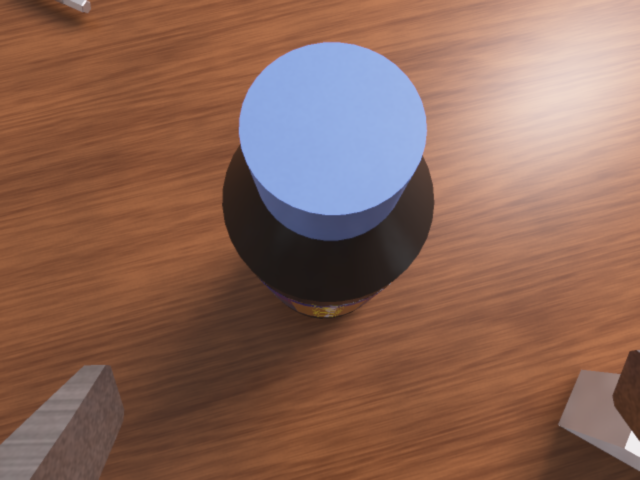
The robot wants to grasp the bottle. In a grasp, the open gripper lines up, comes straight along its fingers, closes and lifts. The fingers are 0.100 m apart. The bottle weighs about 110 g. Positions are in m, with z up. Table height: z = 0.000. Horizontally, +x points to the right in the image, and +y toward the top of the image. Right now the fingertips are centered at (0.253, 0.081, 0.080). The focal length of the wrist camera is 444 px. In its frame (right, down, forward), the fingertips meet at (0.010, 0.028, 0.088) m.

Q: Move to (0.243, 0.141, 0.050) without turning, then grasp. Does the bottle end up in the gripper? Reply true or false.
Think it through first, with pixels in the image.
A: Open fingertips: (151, 160) and (491, 151)
Their height above the table: 0.050 m
Way in: clear.
The fingers overlap it by 0.064 m from their tips.
Width at the pads: 0.046 m
Once gripped, the pads press on it head-on.
Weight: about 110 g
Center of mass: (326, 228)
The pads can hold that.
Answer: true

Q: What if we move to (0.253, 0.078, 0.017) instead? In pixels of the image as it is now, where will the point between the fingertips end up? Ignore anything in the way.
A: (349, 371)

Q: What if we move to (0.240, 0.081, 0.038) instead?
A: (310, 368)
